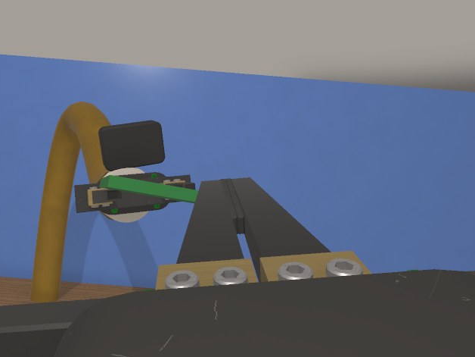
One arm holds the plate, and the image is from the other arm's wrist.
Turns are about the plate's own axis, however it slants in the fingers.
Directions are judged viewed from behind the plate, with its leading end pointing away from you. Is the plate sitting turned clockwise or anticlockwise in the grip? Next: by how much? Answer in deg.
anticlockwise, 15°
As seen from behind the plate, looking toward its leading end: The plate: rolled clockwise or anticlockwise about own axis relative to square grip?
anticlockwise
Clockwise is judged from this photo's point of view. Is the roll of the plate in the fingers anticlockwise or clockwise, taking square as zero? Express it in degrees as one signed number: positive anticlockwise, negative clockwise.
-15
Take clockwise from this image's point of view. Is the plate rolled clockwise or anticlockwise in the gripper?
clockwise
